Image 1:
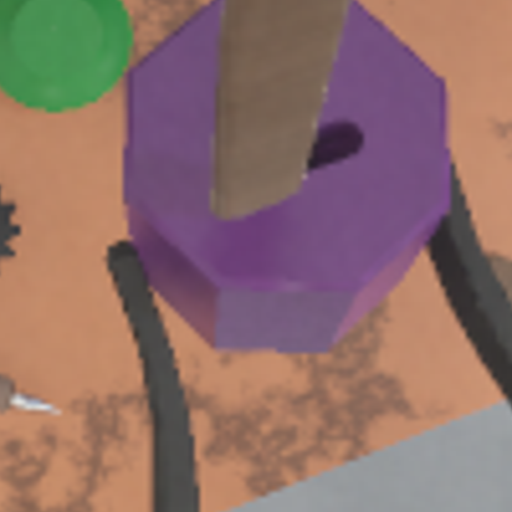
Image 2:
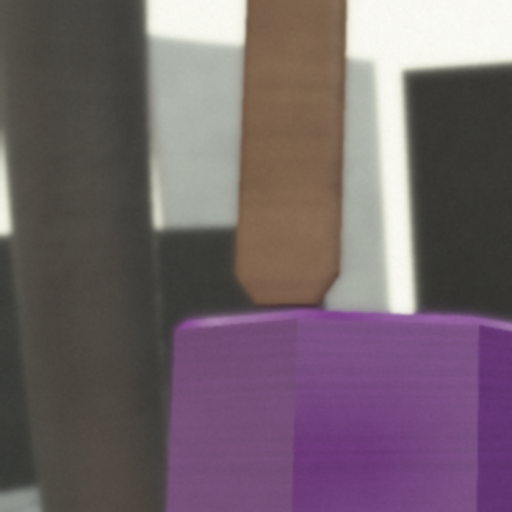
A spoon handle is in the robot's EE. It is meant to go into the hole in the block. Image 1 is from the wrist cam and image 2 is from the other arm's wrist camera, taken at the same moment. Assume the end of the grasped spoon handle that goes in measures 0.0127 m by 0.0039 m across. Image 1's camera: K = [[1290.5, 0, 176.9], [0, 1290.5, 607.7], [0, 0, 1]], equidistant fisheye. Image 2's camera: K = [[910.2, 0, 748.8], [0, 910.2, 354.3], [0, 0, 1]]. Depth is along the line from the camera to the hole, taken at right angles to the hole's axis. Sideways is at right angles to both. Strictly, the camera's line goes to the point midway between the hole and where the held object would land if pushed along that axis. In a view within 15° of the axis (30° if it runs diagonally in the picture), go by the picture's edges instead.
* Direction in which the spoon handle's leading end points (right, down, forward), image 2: [0.02, 0.99, -0.10]
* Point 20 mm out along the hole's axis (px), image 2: (394, 181)
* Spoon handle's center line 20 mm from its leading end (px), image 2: (292, 149)
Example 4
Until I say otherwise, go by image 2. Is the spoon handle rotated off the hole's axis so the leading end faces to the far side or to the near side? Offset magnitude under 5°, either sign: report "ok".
ok
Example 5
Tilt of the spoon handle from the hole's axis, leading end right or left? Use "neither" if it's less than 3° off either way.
neither
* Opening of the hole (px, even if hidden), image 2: (391, 331)
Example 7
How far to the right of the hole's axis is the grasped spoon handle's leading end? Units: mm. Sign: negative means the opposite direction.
-12.2
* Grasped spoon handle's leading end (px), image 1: (254, 202)
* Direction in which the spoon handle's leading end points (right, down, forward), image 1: [0.01, 0.00, 1.00]
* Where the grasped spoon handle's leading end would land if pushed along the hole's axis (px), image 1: (253, 208)
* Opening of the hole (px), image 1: (313, 149)
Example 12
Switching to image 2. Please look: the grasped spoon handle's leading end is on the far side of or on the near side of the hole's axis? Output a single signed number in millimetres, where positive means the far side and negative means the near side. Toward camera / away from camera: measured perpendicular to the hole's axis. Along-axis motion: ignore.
-0.5
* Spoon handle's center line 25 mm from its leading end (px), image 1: (265, 137)
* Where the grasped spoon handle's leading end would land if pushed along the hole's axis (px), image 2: (286, 327)
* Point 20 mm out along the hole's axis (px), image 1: (328, 94)
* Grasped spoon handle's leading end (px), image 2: (287, 305)
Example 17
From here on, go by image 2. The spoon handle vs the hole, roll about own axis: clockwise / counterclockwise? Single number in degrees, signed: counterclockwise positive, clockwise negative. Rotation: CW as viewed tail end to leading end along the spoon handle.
+1
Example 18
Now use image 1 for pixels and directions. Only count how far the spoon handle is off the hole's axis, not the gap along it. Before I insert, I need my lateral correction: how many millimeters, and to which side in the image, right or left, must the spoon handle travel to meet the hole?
6.2 mm, right
